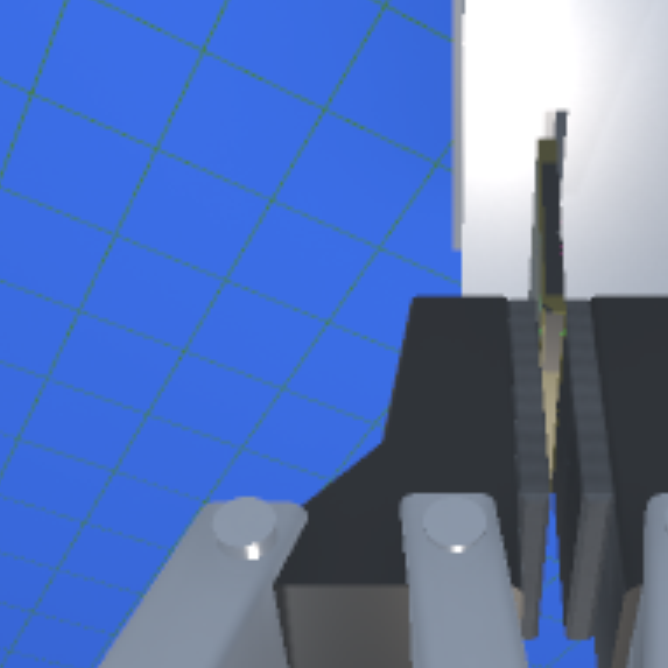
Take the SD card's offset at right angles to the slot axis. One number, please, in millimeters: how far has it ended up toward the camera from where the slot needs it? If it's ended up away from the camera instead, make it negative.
+0.9 mm
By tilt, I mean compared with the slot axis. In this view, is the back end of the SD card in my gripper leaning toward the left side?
Yes
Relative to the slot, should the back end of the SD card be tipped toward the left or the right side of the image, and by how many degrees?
Toward the right side, 2 degrees
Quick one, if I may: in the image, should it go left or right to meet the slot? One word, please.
right
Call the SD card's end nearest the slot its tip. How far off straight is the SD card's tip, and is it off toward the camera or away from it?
7°, away from the camera
